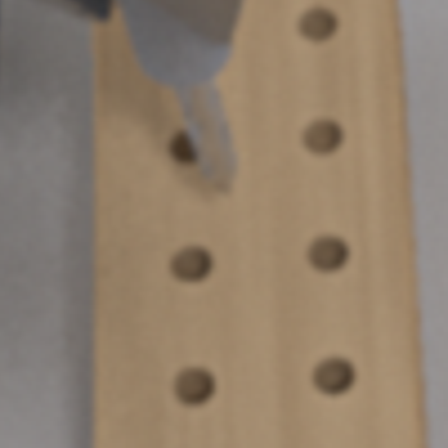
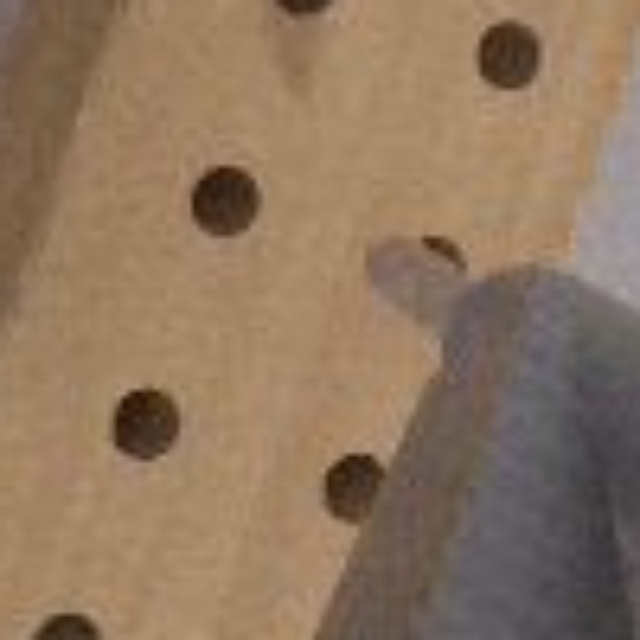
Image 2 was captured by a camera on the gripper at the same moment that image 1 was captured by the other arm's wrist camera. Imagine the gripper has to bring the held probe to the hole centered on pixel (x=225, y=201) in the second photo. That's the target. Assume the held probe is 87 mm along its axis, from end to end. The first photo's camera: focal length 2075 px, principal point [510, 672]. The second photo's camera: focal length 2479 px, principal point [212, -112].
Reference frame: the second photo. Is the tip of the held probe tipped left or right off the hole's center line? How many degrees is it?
Right, 1°
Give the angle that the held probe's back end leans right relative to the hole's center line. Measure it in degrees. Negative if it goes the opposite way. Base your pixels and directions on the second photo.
-1
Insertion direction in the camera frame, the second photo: [-0.25, -0.05, 0.97]
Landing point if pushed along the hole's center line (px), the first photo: [244, 252]
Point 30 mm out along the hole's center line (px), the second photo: [337, 276]
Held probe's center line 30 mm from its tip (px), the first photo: [188, 60]
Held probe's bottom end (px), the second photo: [368, 250]
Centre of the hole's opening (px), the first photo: [191, 263]
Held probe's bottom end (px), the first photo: [228, 195]
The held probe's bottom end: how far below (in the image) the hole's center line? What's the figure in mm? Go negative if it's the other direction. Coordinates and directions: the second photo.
+2
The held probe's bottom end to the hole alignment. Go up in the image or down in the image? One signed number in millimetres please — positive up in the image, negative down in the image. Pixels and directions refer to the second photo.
+2
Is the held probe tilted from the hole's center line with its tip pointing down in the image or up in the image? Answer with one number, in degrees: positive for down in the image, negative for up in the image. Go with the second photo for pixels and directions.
-1
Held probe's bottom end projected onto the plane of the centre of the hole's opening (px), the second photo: [312, 216]
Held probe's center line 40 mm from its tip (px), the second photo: [569, 382]
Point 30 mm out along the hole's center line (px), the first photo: [151, 140]
